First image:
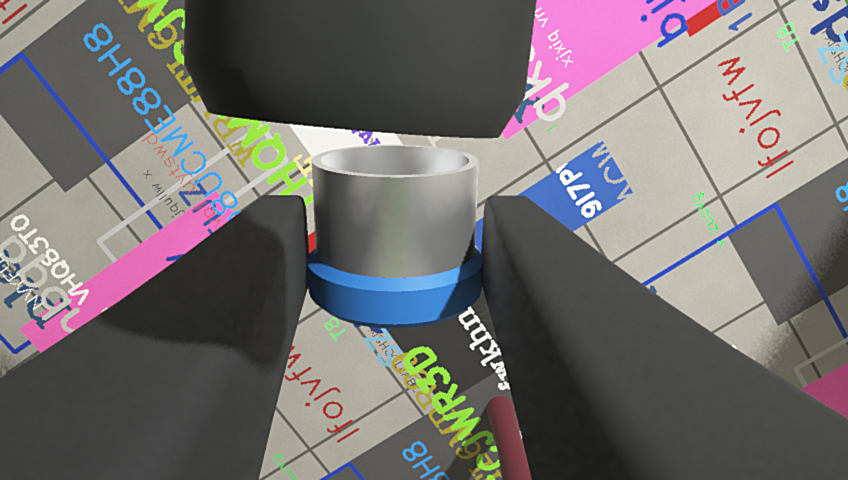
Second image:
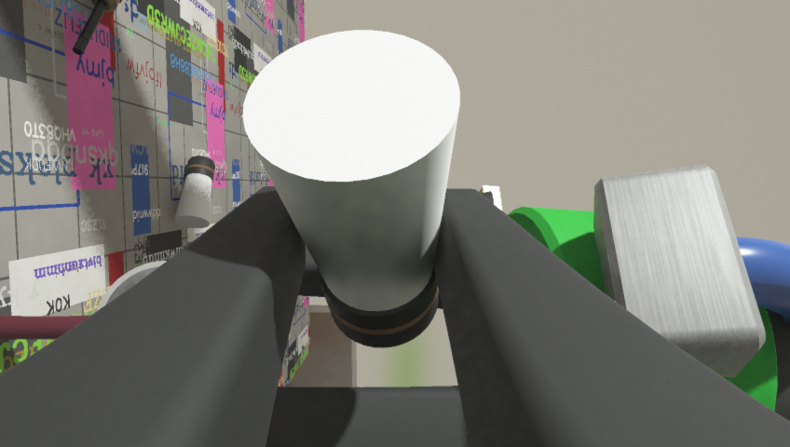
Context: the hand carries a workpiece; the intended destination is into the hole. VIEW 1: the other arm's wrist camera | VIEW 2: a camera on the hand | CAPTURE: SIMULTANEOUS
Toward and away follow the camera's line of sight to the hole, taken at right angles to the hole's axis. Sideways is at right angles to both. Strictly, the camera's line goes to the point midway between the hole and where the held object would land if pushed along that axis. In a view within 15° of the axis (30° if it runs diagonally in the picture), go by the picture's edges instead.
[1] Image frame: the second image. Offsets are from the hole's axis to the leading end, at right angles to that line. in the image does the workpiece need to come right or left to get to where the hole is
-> left

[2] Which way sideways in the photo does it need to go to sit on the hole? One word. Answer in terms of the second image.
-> left

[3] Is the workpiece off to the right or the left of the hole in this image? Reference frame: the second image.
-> The right

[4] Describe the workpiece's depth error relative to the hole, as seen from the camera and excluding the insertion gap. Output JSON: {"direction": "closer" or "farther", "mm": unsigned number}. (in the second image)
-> {"direction": "closer", "mm": 26}

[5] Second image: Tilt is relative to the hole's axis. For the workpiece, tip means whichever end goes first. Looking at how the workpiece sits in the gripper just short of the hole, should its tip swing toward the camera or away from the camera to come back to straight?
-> Its tip should swing 7° away from the camera.

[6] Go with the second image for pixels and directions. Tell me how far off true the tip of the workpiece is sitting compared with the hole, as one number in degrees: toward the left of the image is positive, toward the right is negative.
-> -3°
